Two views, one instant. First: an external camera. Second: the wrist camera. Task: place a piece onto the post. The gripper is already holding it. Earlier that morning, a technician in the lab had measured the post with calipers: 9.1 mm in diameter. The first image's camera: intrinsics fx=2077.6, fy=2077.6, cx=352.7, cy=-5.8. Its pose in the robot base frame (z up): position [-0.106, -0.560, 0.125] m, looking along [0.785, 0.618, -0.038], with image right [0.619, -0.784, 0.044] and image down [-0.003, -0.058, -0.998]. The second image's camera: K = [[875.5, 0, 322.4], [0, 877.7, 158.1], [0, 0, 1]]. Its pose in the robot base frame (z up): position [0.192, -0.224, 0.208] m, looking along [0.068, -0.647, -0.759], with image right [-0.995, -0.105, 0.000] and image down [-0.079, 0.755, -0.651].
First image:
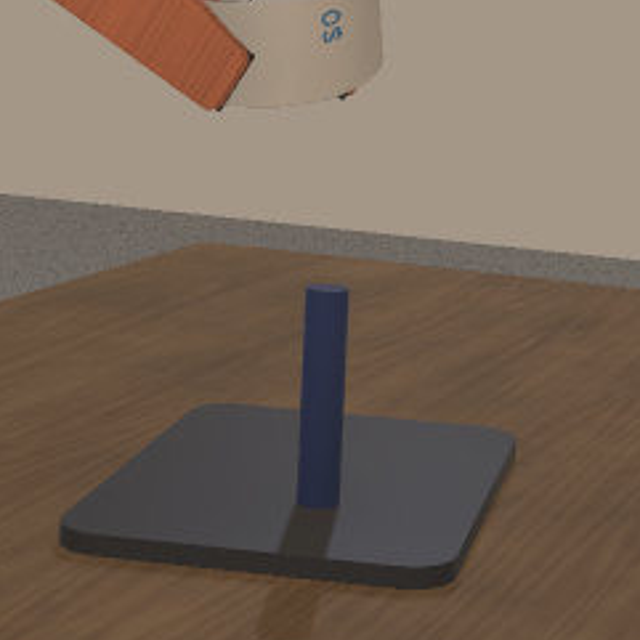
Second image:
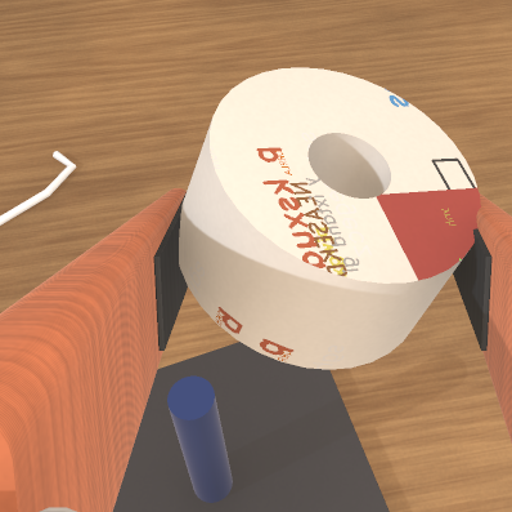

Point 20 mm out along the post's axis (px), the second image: (178, 347)
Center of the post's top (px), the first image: (327, 287)
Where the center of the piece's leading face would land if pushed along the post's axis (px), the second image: (307, 391)
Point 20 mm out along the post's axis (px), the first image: (331, 190)
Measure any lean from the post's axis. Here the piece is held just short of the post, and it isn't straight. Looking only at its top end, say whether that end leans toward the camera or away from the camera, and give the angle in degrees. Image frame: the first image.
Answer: Toward the camera, 19.0°
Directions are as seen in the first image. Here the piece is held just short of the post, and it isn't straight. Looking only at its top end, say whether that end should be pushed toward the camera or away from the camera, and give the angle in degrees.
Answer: Away from the camera, 19.0°
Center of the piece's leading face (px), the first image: (280, 65)
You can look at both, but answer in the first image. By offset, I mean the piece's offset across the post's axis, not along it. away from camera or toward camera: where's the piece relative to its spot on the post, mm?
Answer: toward camera, 20 mm
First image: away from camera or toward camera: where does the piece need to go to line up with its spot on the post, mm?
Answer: away from camera, 20 mm
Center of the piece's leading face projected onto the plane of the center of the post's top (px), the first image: (270, 303)
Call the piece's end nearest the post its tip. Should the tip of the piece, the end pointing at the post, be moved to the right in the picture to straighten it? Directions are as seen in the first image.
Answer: No
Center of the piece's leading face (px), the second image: (303, 255)
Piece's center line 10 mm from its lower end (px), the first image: (276, 17)
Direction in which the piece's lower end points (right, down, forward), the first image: [0.06, 0.93, 0.36]
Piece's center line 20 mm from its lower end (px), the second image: (348, 168)
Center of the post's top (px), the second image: (191, 397)
